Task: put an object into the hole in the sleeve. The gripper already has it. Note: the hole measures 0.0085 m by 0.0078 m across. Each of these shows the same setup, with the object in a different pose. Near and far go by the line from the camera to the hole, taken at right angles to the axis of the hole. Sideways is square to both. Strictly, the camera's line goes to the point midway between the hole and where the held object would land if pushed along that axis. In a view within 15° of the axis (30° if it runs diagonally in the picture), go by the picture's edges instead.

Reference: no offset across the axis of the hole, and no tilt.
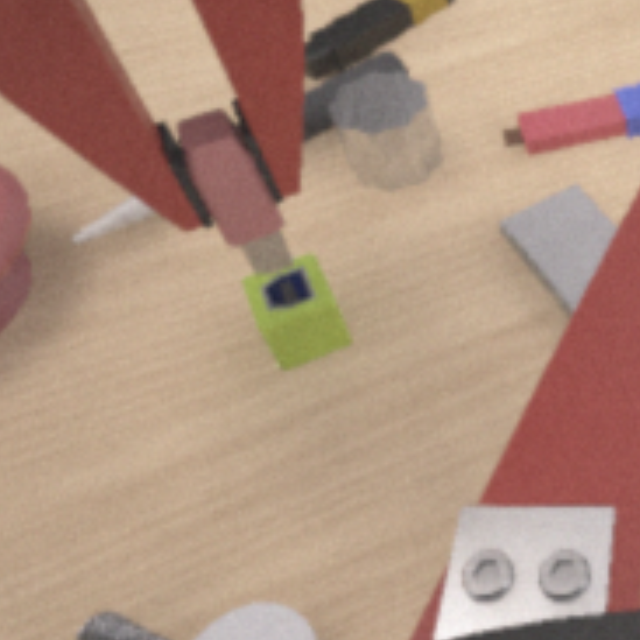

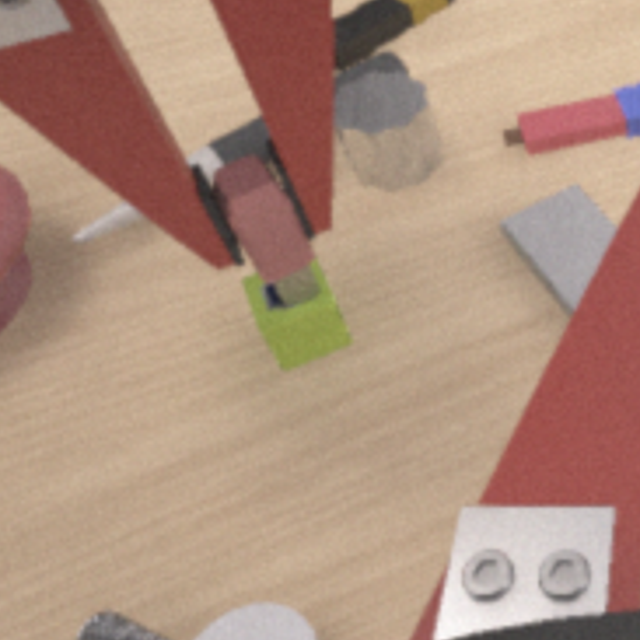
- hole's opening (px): (287, 290)
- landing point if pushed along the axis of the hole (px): (298, 290)

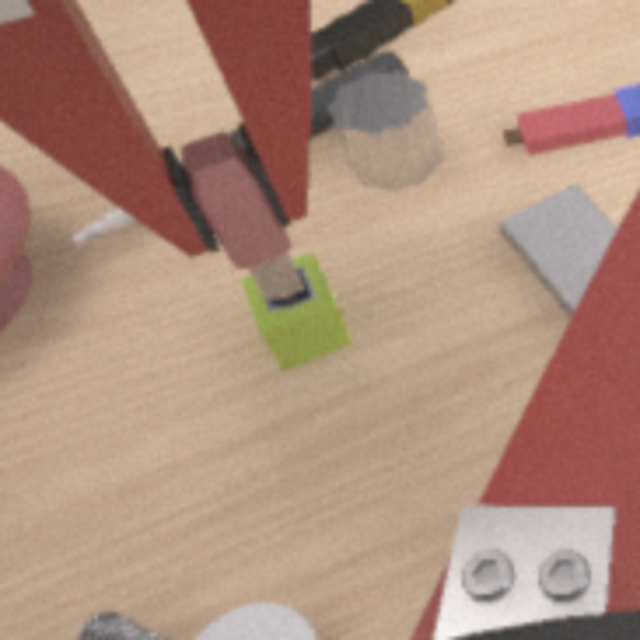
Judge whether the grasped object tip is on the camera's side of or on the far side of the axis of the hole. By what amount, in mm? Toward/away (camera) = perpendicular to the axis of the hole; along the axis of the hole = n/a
camera's side, 5 mm
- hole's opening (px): (287, 290)
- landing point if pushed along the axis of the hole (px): (292, 306)
